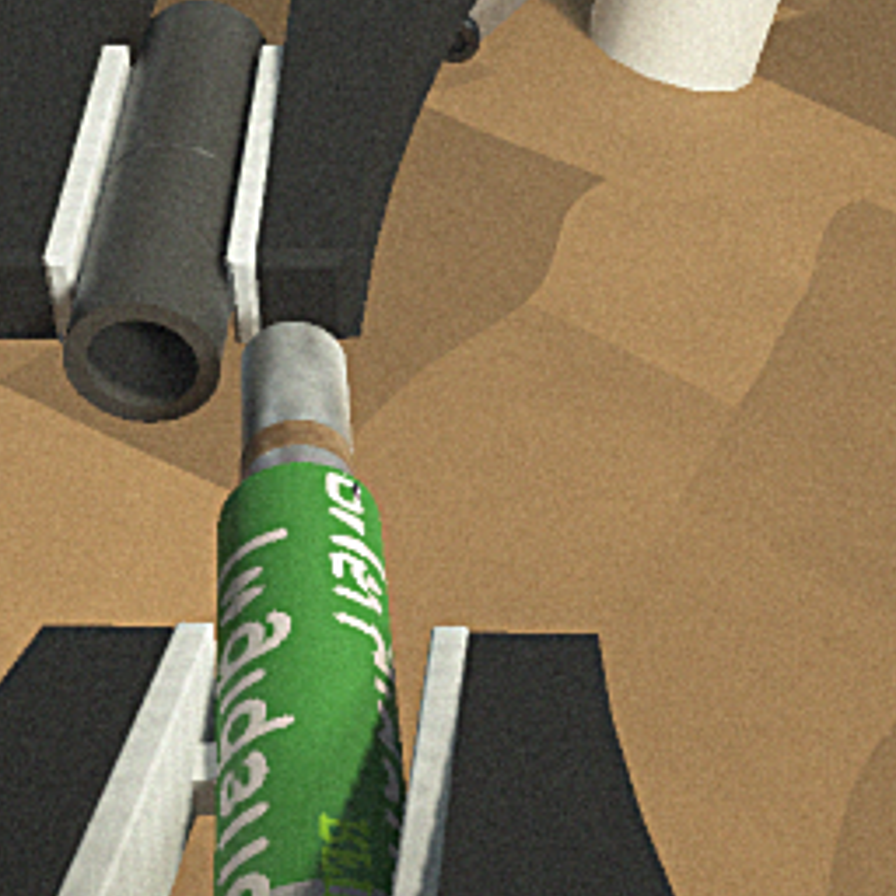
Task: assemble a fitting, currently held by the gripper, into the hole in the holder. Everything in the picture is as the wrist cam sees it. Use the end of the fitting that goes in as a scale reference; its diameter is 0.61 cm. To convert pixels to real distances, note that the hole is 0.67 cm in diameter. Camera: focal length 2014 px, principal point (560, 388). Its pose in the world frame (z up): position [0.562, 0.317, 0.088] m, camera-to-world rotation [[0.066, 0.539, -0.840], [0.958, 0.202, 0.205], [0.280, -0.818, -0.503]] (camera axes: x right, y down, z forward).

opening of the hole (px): (141, 364)
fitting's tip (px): (292, 363)
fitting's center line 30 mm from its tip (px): (308, 728)
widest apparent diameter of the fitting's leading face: 106 px
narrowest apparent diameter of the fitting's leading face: 87 px
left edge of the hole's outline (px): (85, 355)
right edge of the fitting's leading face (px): (344, 369)
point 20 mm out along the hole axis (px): (90, 612)
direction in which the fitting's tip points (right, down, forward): [-0.13, -0.57, 0.81]
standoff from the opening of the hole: 1.9 mm
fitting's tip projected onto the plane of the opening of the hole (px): (294, 343)
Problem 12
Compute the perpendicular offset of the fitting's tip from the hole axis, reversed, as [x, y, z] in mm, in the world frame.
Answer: [-0.6, -8.4, -3.9]
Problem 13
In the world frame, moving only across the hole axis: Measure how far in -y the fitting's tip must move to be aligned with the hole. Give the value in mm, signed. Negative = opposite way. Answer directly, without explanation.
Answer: 8.4
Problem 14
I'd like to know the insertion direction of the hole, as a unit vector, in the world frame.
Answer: [-0.99, 0.00, 0.14]
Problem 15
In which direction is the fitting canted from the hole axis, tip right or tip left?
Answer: left
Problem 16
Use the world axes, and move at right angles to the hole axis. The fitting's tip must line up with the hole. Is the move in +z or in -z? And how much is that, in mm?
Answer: -z, 3.9 mm
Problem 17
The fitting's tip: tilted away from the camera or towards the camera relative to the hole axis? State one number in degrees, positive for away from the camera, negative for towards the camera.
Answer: 7
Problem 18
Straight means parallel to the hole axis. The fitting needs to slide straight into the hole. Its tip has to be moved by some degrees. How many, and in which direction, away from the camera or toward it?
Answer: 7 degrees, toward the camera.
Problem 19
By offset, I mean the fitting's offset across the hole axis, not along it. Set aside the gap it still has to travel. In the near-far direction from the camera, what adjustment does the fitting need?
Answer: Move it farther from the camera.
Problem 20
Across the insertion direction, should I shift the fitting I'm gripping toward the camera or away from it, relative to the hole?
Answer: I should shift it away from the camera.
